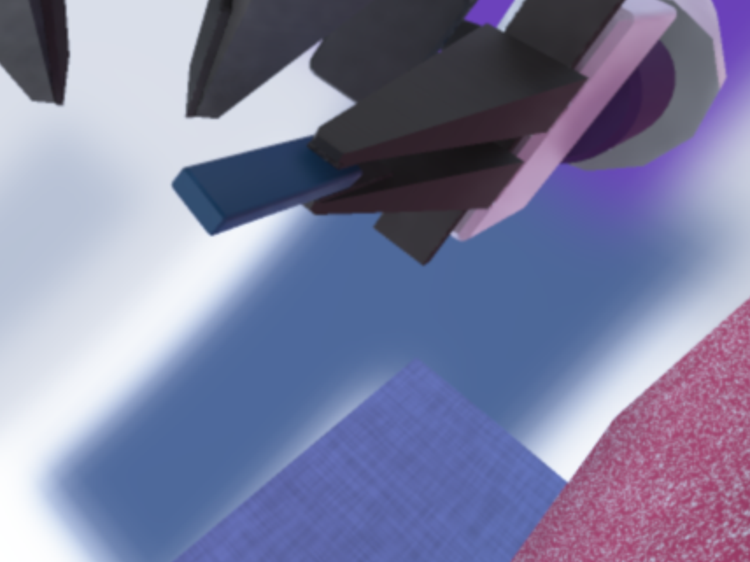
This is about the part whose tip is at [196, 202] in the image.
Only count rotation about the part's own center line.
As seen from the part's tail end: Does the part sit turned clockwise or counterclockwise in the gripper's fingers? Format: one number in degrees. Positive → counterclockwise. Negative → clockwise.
12

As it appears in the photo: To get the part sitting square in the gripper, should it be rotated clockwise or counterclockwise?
Counterclockwise

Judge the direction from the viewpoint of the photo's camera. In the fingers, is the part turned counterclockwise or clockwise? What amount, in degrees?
Clockwise, 12°
